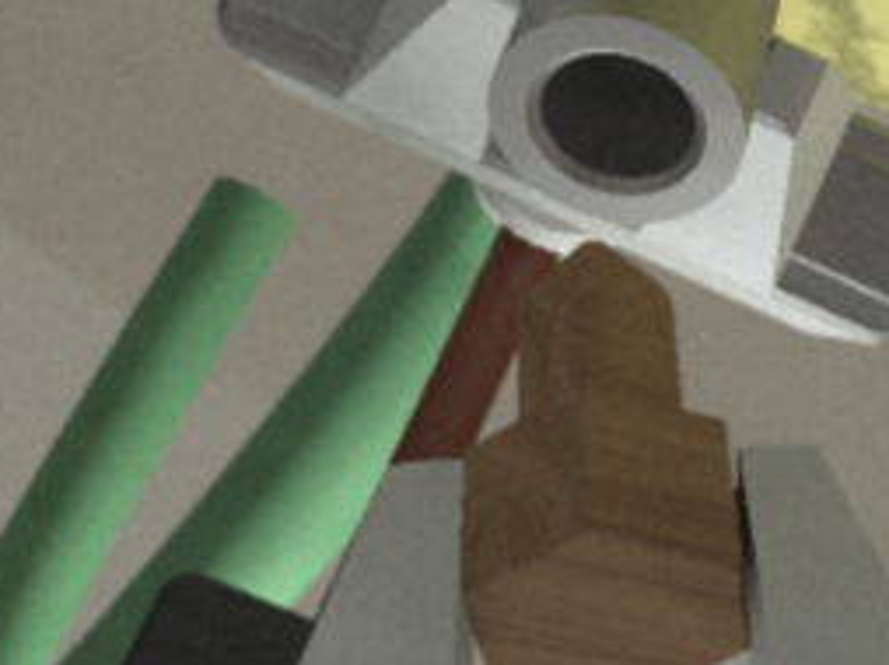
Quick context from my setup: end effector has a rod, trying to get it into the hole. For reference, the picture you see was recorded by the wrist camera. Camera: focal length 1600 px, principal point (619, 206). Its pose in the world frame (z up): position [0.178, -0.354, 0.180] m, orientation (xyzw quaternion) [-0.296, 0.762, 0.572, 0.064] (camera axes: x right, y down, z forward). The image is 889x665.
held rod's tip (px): (592, 253)
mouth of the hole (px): (614, 125)
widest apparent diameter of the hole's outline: 161 px
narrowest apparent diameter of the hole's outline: 121 px
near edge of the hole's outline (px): (634, 65)
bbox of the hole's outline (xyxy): [536, 60, 694, 186]
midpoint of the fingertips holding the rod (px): (603, 480)
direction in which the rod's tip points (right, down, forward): [-0.04, -0.67, 0.74]
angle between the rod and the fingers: 0.0 deg
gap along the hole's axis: 12.2 mm
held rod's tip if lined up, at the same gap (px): (587, 205)
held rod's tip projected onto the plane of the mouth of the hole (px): (619, 172)
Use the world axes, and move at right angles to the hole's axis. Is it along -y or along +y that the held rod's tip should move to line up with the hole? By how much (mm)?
4.4 mm -y
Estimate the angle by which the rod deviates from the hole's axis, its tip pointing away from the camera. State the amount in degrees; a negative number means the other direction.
3.8
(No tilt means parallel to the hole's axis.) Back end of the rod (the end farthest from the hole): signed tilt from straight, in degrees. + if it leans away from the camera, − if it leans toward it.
-3.8°
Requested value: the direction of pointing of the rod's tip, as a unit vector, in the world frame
[0.21, 0.58, -0.79]
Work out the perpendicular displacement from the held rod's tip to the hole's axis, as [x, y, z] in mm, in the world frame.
[3.8, -4.4, -2.4]
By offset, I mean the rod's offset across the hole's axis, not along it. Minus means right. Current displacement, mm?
-1.9 mm
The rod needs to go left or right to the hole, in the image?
Left
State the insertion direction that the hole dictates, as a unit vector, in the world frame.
[0.00, 0.47, -0.88]
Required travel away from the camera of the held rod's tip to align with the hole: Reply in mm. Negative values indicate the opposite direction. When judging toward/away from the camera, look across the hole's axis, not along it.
-6.0
